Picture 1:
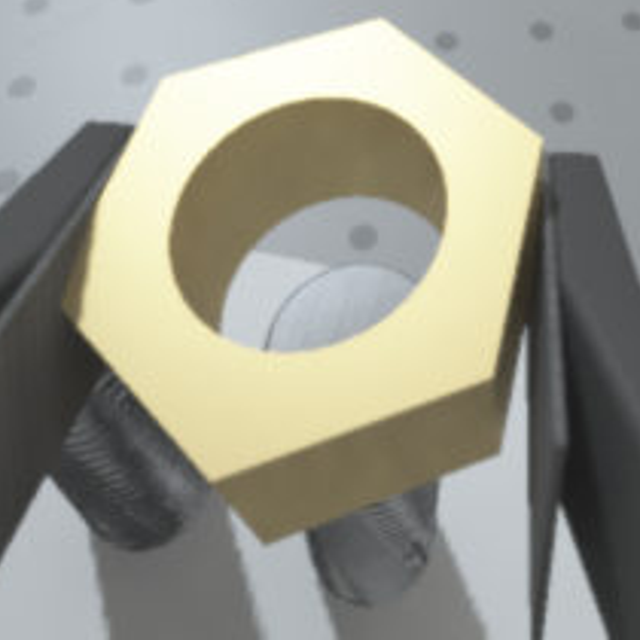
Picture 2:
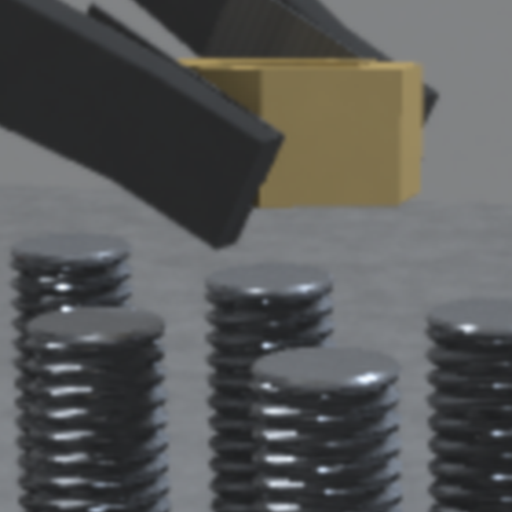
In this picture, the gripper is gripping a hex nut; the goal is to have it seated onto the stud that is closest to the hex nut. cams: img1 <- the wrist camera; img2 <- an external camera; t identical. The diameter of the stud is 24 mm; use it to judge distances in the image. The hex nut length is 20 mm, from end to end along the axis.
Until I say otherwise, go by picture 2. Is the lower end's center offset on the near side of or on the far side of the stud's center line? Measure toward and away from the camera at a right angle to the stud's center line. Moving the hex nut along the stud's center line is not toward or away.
far side
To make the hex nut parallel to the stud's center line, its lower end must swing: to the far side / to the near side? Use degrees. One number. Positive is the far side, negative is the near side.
+5.1
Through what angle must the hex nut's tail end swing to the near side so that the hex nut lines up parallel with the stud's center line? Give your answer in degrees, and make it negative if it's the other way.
+5.1
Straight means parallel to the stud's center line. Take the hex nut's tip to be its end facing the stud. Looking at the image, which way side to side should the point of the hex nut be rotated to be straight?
Right
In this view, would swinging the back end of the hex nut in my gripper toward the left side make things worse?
No
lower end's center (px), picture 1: (342, 305)
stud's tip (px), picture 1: (355, 347)
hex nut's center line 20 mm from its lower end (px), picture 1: (311, 214)
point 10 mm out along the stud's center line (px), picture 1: (352, 314)
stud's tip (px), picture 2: (325, 362)
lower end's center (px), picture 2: (287, 195)
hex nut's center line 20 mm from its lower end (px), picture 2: (289, 66)
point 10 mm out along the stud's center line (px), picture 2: (324, 299)
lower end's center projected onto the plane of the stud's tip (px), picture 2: (291, 359)
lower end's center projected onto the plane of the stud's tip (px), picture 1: (352, 395)
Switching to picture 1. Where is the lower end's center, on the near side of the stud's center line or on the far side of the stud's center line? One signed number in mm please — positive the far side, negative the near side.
-5.8
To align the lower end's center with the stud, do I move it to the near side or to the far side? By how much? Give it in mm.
far side, 5.8 mm
